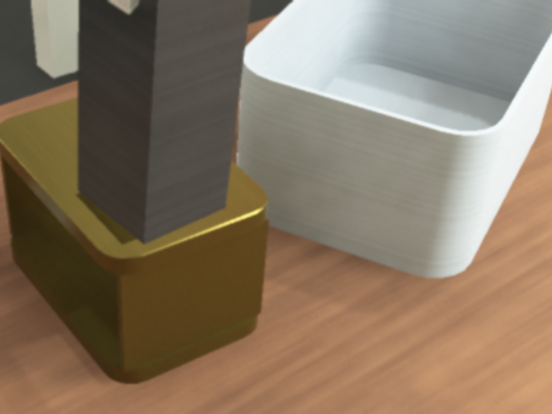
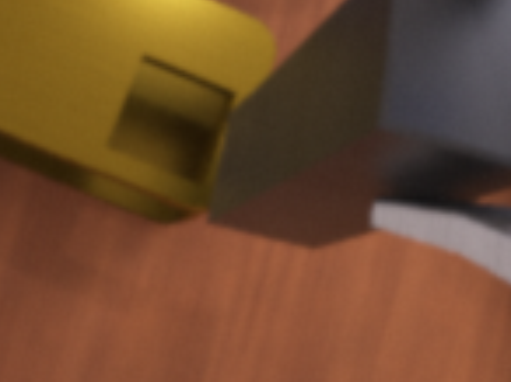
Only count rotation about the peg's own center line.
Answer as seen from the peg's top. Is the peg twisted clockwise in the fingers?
yes
